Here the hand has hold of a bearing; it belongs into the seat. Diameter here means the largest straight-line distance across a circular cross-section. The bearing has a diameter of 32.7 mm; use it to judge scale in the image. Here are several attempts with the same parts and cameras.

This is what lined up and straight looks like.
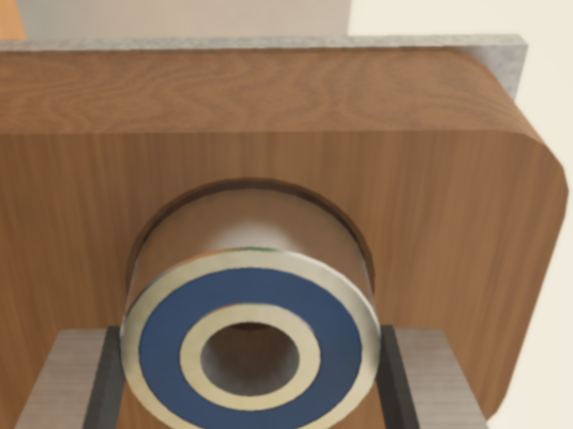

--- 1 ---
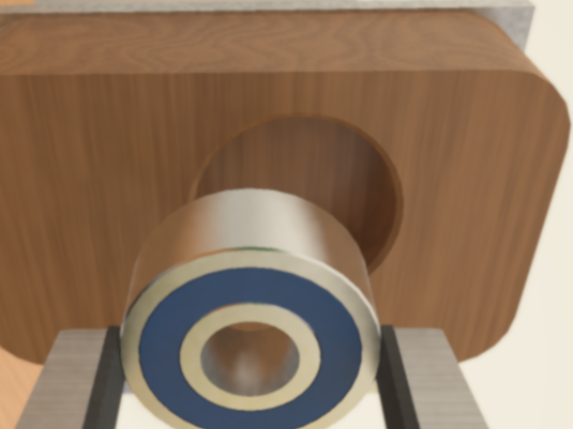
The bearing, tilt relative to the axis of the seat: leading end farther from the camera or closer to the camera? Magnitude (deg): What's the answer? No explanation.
0°
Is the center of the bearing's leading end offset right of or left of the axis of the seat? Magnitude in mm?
left, 7 mm
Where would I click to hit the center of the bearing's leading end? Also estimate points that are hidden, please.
[249, 296]
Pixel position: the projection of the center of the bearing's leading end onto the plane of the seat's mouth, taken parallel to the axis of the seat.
[249, 218]
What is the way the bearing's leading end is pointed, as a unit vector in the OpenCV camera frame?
[0.01, -0.65, 0.76]

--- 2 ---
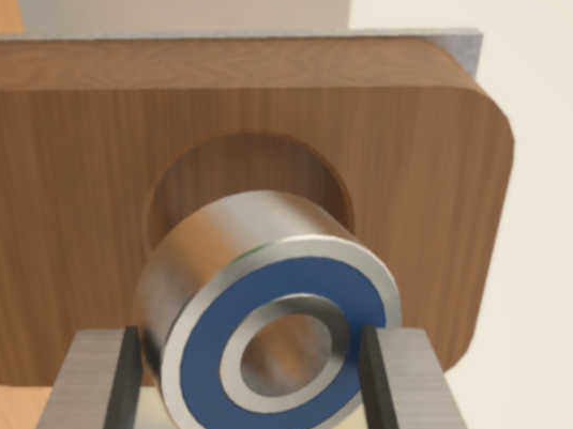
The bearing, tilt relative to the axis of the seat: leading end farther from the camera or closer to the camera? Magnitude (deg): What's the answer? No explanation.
0°
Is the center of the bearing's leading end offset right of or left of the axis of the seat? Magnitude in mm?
0 mm
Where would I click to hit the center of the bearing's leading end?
[247, 302]
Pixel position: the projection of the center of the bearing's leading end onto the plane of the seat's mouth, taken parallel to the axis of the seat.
[247, 234]
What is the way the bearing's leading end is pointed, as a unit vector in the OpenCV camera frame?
[-0.34, -0.55, 0.76]

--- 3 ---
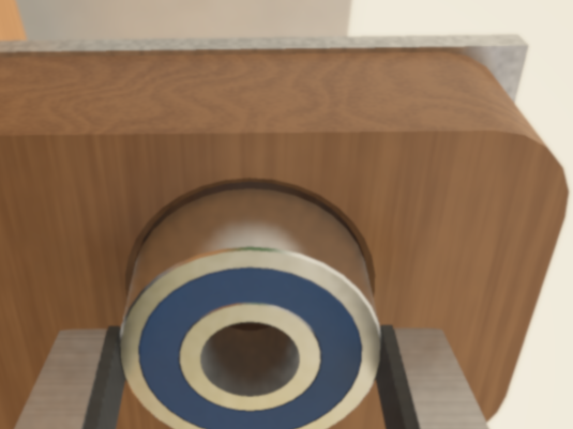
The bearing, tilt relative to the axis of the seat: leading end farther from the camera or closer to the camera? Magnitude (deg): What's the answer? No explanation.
0°
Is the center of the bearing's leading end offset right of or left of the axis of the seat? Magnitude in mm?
0 mm
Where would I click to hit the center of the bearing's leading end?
[249, 296]
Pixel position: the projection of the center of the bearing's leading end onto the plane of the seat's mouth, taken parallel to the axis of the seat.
[249, 292]
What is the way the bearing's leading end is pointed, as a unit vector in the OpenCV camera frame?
[0.01, -0.66, 0.76]
